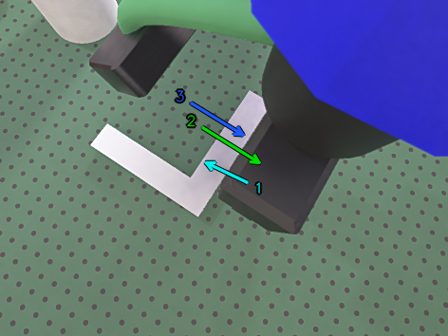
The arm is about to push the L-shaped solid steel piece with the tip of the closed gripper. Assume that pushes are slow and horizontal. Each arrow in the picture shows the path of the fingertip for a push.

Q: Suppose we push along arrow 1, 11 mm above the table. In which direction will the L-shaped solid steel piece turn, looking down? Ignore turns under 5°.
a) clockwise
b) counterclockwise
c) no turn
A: c
